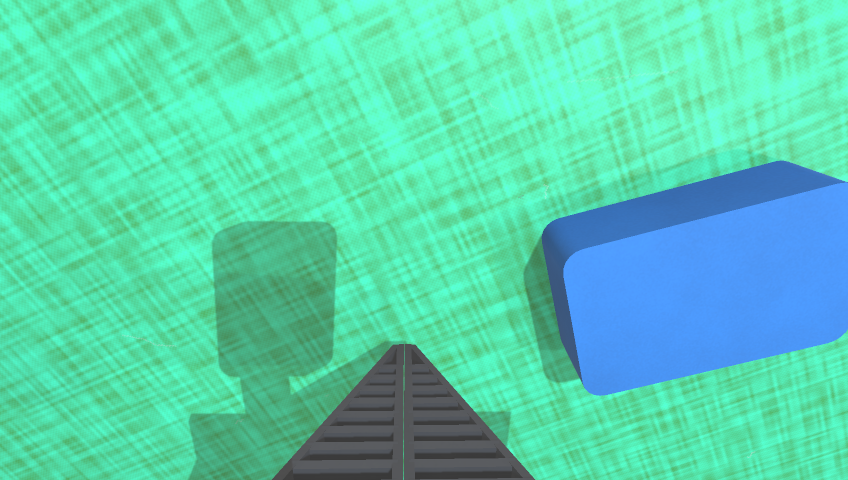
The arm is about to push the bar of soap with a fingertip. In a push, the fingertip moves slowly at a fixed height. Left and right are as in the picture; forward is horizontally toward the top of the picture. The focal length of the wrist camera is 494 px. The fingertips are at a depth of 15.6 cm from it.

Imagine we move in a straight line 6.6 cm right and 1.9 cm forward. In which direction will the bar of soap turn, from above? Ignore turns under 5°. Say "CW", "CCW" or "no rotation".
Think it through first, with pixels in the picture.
The push goes from (404, 353) to (619, 297).
In the picture, it goes mostly right.
The center of mass is at (690, 279).
The push's line passes through the center of mass.
Pushing right, through the center of mass, slides it with almost no turn.
Answer: no rotation

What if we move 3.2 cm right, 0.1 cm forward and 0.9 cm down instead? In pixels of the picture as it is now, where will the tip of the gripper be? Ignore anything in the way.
(500, 333)
